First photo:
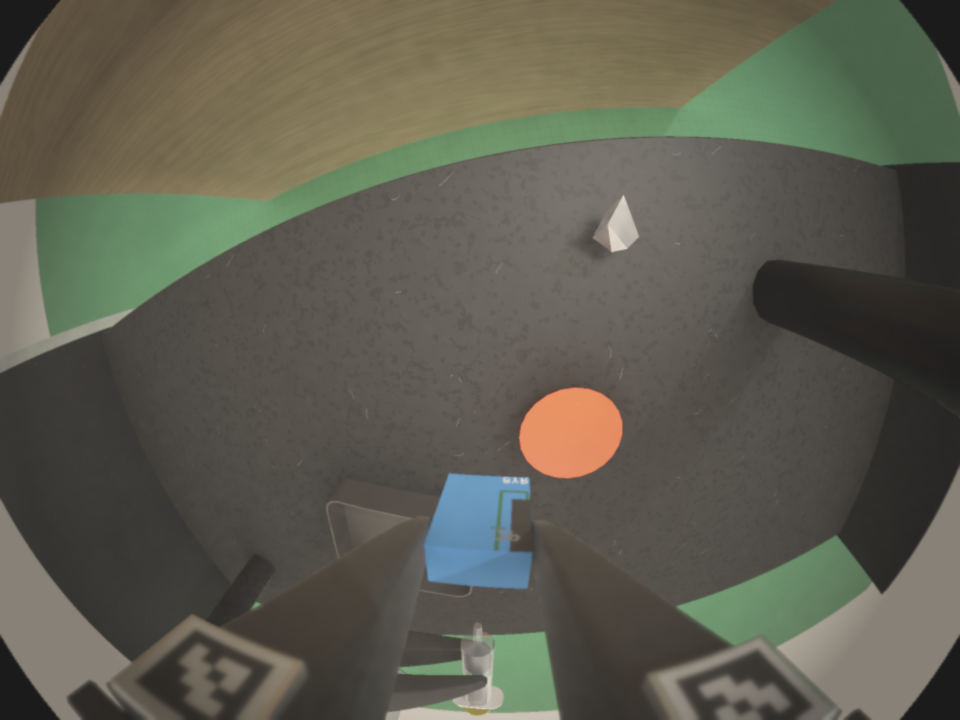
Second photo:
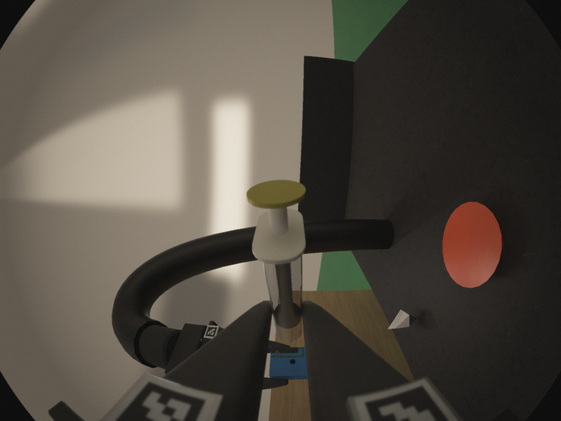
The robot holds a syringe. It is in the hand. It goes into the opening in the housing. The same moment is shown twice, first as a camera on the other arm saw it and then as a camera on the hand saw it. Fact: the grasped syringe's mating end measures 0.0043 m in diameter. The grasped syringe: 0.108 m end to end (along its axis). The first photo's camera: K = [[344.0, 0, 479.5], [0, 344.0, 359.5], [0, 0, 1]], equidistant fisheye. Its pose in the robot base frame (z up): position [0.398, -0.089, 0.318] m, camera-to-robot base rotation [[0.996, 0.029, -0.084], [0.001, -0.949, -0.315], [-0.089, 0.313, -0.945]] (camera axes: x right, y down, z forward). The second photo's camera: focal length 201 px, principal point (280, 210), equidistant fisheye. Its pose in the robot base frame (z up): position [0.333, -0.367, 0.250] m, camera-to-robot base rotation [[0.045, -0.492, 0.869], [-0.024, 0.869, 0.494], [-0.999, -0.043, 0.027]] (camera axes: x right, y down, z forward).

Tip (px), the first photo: (477, 625)
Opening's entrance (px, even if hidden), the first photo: (482, 542)
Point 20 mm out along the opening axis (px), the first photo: (482, 579)
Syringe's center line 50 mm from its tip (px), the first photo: (477, 671)
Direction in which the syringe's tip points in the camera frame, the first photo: [0.01, -0.98, -0.22]
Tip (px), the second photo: (290, 341)
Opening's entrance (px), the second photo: (292, 361)
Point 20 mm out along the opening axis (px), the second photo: (292, 354)
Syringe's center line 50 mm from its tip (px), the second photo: (286, 300)
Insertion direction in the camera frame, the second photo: [0.07, 0.87, 0.48]
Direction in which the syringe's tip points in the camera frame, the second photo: [0.07, 0.87, 0.48]
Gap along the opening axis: 53 mm
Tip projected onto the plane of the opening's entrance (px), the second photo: (292, 363)
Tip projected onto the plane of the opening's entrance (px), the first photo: (478, 542)

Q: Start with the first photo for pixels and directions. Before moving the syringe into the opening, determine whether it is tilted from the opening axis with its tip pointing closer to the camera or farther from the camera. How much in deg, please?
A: 0 deg
